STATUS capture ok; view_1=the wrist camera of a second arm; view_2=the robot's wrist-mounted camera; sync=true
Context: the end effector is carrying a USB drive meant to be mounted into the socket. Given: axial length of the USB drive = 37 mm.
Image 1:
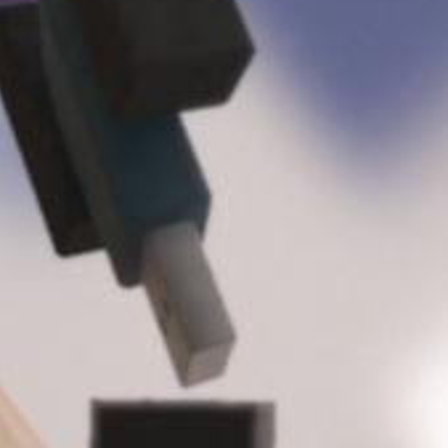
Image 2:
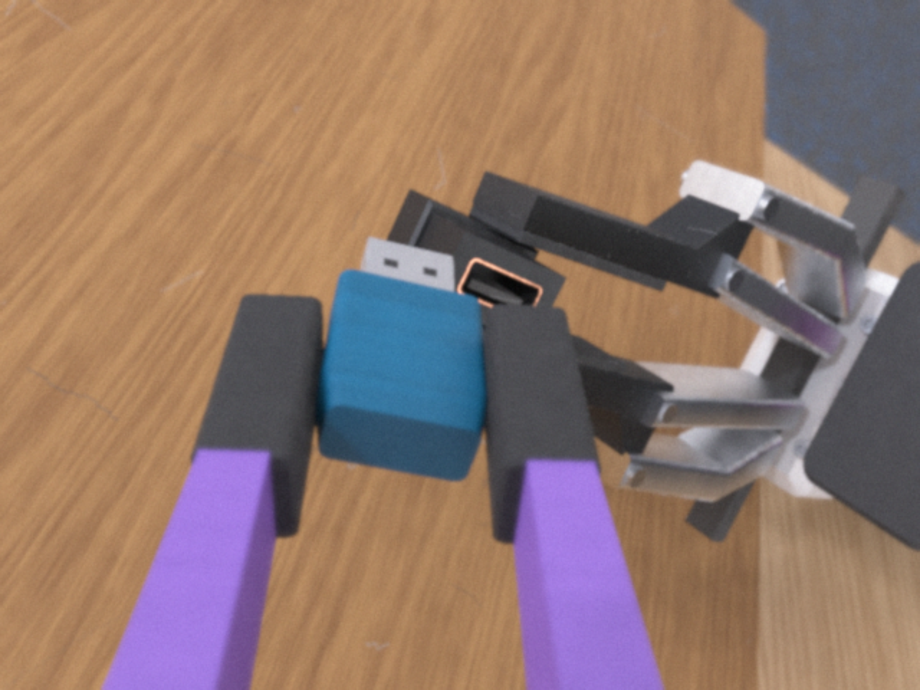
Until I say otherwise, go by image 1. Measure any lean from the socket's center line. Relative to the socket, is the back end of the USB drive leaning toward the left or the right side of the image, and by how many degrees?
Toward the left side, 21 degrees

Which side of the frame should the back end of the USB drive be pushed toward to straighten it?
Right

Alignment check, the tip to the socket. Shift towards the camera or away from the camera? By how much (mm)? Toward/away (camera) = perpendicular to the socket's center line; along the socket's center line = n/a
towards, 17.2 mm

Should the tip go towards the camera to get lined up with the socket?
yes

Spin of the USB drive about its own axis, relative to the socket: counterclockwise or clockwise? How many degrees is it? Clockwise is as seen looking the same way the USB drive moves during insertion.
counterclockwise, 15 degrees

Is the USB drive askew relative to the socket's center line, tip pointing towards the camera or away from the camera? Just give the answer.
towards

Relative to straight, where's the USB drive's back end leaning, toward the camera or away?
It's leaning away from the camera.

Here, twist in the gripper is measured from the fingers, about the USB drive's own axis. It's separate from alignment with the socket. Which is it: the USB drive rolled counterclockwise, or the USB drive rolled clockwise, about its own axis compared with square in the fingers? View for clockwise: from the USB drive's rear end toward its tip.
clockwise
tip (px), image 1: (208, 365)
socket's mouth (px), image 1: (192, 400)
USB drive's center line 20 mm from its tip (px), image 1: (136, 173)
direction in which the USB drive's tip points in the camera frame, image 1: [0.36, 0.90, -0.24]
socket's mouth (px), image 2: (500, 290)
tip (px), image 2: (407, 259)
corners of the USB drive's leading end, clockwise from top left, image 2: (368, 235), (453, 255), (445, 282), (361, 263)
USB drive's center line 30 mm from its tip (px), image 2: (401, 399)
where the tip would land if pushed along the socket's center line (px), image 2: (400, 253)
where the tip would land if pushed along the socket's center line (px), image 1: (208, 400)

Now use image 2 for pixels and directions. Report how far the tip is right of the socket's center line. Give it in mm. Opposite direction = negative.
-15.6

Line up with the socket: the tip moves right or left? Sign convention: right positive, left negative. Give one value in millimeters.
15.6
